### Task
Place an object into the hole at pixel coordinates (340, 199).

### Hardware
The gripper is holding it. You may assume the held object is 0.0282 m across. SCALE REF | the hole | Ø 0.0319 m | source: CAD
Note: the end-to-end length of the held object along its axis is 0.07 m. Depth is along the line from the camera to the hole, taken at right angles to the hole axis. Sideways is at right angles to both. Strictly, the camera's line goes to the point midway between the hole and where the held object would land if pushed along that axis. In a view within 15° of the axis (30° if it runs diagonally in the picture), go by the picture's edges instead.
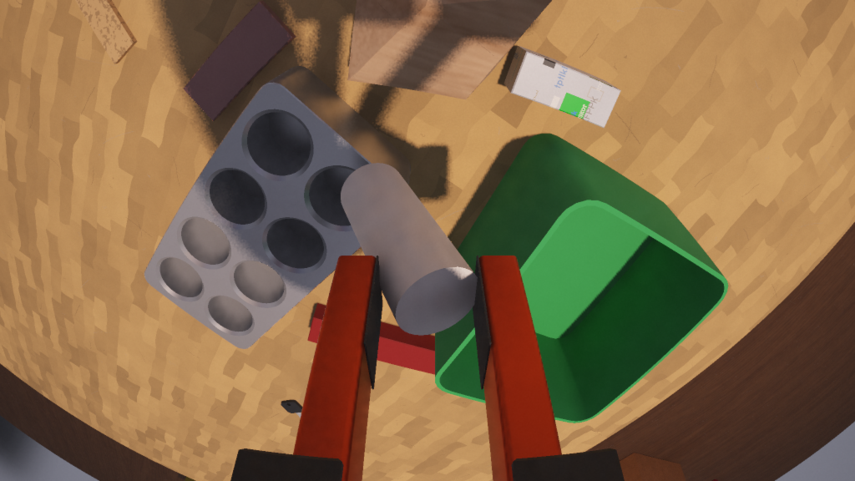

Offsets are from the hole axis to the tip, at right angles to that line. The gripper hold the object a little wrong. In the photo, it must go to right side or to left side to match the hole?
Left side
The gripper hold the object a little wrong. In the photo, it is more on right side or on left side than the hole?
Right side
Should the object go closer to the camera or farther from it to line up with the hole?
Farther
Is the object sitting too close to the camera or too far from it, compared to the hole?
Too close
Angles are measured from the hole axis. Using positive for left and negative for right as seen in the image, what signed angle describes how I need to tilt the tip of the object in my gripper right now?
-24°
